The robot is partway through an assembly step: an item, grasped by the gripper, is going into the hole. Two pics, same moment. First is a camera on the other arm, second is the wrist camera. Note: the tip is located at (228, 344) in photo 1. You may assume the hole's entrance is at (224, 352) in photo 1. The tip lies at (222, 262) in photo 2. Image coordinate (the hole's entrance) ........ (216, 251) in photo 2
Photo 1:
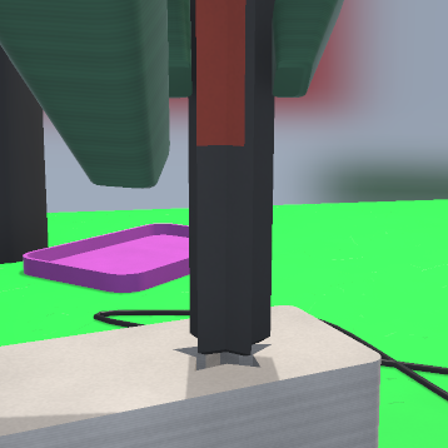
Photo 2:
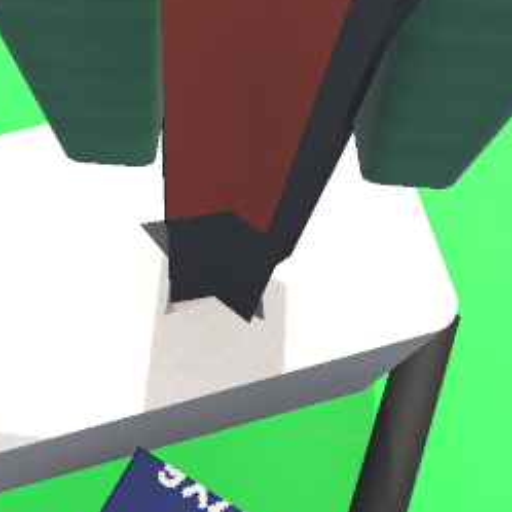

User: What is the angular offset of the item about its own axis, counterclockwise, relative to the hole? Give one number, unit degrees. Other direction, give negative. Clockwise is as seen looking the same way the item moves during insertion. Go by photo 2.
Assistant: -12

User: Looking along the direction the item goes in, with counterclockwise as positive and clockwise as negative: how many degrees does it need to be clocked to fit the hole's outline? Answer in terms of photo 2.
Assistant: 12°

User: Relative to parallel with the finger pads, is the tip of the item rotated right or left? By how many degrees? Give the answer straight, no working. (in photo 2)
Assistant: left, 1°

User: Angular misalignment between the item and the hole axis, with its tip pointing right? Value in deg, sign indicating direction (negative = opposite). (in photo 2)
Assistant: -1

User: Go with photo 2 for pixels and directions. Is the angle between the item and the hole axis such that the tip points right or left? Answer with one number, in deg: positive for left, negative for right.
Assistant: 1

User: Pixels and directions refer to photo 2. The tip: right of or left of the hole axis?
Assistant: right

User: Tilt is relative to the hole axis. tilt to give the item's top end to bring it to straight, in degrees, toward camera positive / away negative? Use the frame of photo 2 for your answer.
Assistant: -2°

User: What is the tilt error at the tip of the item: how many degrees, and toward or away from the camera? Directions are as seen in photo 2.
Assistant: 2° away from the camera

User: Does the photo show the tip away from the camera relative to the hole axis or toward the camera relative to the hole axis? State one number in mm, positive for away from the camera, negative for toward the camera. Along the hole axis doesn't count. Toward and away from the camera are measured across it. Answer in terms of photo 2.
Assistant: -2

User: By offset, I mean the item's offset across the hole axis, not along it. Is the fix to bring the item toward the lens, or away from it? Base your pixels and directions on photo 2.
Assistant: Away from the lens, 2 mm.
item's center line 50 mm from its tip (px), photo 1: (229, 112)
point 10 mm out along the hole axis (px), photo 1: (223, 308)
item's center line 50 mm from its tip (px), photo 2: (248, 137)
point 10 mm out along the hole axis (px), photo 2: (219, 231)
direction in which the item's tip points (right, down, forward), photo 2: [0.00, 0.30, 0.95]
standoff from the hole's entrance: 3 mm
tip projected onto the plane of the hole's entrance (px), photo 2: (221, 266)
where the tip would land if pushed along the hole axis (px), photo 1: (228, 356)
